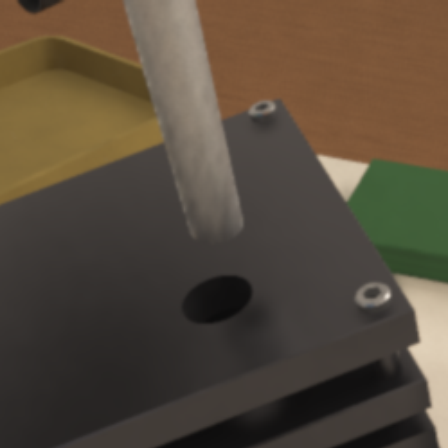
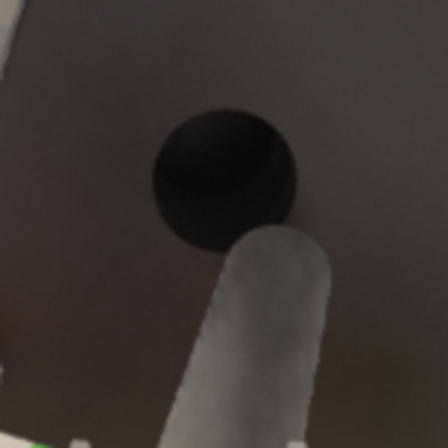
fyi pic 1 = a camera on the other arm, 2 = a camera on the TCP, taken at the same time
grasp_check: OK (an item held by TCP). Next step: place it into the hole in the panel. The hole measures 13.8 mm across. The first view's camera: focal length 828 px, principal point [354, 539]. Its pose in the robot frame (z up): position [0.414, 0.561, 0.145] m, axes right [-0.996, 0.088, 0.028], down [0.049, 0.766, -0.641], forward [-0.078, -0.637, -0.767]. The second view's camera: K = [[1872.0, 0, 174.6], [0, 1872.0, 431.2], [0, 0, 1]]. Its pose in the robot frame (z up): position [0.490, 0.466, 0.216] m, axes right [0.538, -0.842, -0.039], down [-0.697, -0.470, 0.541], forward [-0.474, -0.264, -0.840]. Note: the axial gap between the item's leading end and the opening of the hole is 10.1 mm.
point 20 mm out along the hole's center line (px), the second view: [240, 232]
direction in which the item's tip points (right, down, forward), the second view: [0.13, -0.37, 0.92]
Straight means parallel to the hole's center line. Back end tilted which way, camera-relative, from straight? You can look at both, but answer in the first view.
Toward the camera.
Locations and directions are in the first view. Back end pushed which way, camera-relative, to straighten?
Away from the camera.
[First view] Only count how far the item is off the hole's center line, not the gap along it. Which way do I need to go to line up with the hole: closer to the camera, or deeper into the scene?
Closer to the camera.
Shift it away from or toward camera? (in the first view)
Toward
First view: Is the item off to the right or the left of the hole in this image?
The right
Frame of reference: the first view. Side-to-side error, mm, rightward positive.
5 mm
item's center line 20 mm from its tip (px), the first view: [190, 122]
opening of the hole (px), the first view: [216, 298]
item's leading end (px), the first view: [216, 225]
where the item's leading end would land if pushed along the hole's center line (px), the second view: [267, 249]
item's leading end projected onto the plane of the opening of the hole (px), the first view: [234, 271]
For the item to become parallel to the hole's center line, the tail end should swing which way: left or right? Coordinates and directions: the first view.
left
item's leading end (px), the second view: [277, 277]
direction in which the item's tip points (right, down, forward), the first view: [0.06, 0.49, 0.87]
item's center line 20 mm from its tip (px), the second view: [257, 351]
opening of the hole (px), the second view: [225, 181]
